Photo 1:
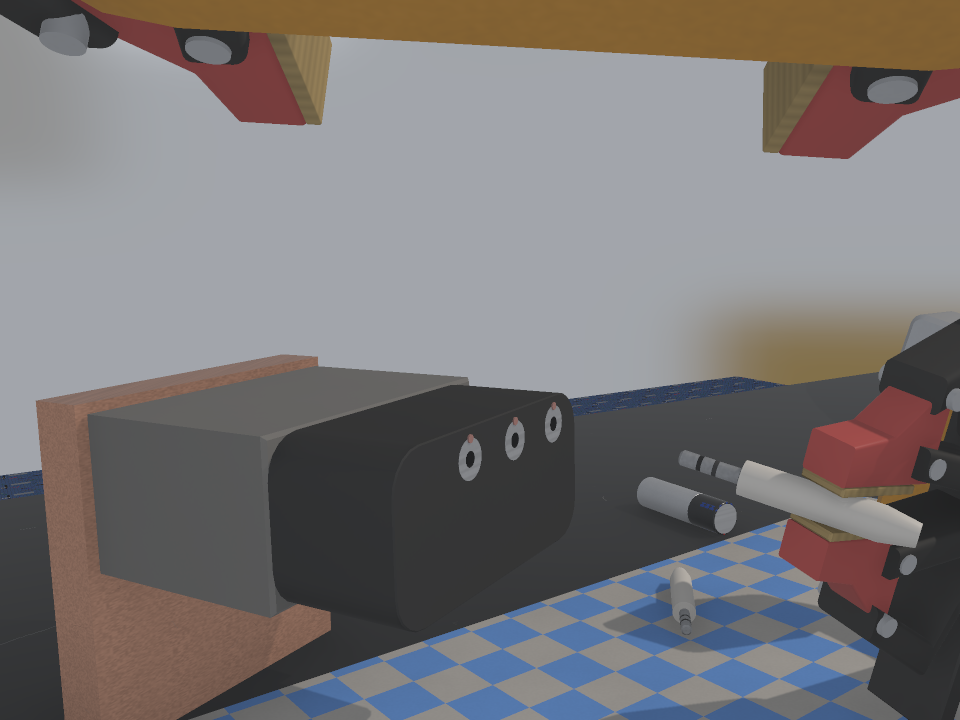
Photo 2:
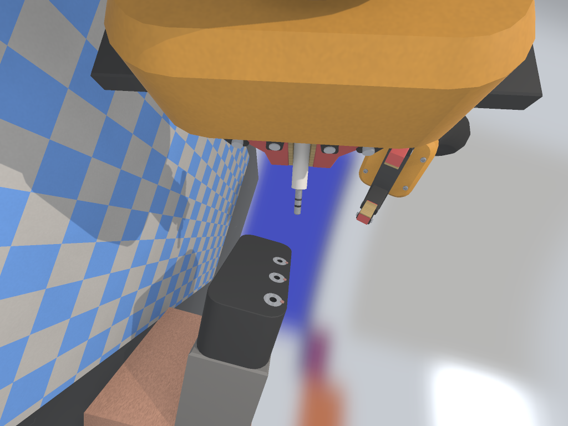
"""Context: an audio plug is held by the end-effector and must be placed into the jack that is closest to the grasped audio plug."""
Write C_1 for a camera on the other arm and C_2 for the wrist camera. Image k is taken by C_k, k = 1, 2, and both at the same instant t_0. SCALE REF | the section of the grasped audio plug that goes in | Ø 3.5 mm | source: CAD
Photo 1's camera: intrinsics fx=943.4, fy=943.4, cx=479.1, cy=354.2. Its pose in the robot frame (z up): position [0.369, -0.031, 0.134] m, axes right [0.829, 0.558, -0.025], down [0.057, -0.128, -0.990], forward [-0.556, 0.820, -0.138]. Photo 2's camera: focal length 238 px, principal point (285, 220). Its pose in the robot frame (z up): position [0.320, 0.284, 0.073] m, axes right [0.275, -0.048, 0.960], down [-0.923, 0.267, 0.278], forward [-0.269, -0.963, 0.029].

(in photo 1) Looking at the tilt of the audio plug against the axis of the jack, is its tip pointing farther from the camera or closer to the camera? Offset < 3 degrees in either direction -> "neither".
closer
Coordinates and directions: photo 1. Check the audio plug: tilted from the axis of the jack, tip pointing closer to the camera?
yes
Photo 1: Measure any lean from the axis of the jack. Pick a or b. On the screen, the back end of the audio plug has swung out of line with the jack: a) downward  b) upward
a
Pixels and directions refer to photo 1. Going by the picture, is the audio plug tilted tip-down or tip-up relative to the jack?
tip-up
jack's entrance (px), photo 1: (514, 440)
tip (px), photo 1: (680, 456)
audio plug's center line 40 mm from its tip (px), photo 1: (868, 519)
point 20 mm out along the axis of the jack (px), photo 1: (590, 448)
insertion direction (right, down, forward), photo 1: [-0.86, -0.05, 0.51]
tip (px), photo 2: (297, 214)
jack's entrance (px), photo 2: (276, 277)
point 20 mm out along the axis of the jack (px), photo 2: (286, 247)
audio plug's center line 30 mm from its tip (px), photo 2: (301, 155)
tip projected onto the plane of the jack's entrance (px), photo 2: (276, 278)
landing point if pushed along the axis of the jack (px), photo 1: (517, 438)
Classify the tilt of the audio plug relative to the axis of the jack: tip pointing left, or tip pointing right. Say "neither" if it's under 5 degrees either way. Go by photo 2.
right
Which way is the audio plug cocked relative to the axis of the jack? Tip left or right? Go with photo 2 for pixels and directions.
right
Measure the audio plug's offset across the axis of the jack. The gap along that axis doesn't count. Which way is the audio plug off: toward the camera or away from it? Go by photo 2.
Toward the camera, 1 mm.
